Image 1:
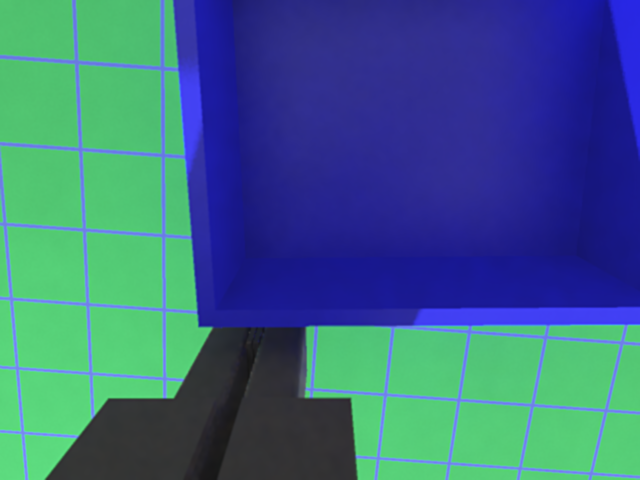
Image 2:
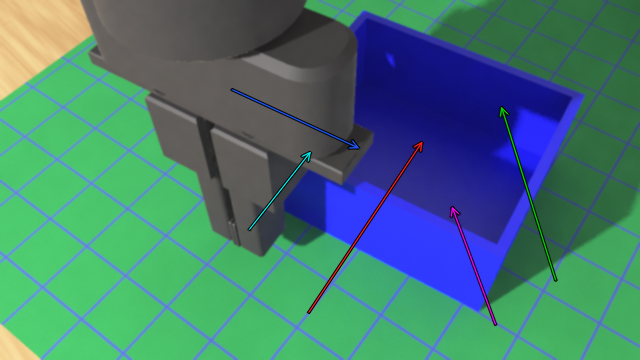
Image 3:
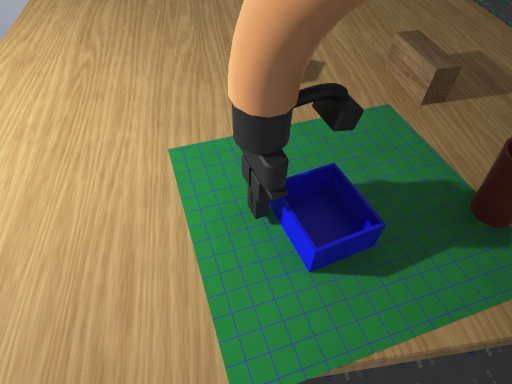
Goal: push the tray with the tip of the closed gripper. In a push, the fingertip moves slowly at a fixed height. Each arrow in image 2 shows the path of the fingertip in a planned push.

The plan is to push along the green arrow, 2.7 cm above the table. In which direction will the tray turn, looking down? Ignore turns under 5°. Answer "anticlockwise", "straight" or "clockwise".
anticlockwise
